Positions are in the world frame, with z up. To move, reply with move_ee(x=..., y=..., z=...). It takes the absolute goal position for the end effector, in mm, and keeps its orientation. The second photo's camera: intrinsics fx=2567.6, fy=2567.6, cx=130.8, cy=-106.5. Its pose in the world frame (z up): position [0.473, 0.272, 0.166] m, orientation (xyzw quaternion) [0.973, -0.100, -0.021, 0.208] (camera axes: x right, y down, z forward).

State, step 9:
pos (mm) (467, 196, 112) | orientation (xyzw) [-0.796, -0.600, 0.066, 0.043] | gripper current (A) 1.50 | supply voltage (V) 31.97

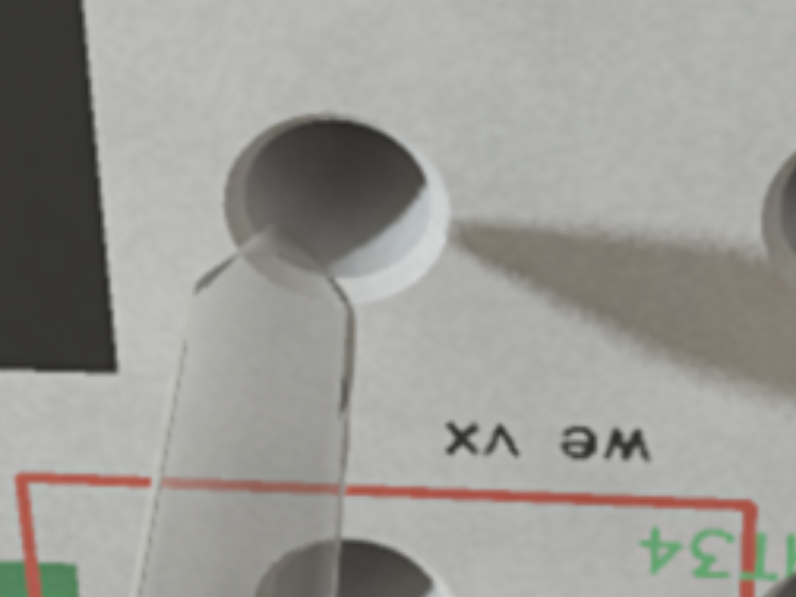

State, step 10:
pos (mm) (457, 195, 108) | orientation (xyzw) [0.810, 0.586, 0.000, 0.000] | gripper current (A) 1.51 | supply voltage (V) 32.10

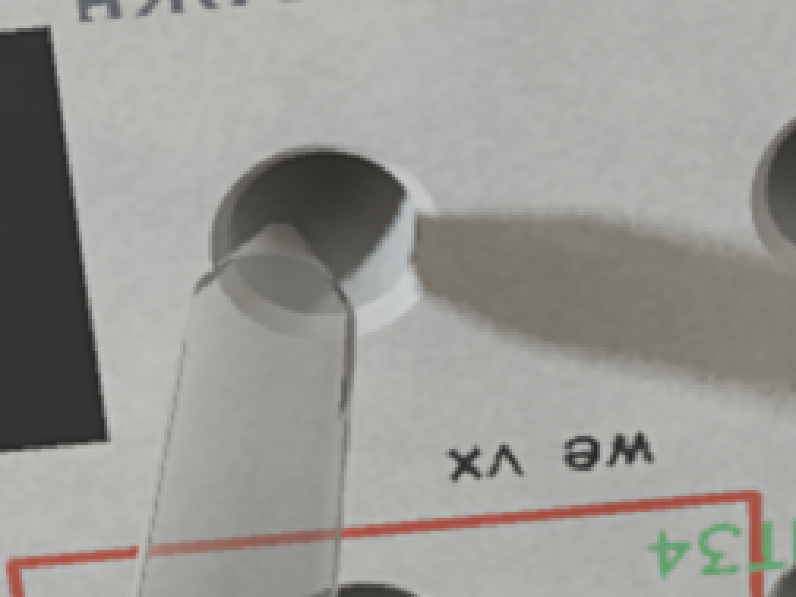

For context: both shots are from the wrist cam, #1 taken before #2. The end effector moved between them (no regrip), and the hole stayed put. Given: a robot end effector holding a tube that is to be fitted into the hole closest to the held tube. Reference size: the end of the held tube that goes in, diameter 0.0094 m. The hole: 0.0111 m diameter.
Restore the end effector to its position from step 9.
move_ee(x=467, y=196, z=112)
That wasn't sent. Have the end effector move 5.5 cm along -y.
move_ee(x=457, y=140, z=108)
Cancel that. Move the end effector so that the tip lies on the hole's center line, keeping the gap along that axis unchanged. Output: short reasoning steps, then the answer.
Now at (457, 195, 108)
Move by (2, -2, 0)
x: 457 + 2 = 459
y: 195 - 2 = 193
z: 108 + 0 = 108
Answer: move_ee(x=459, y=193, z=108)
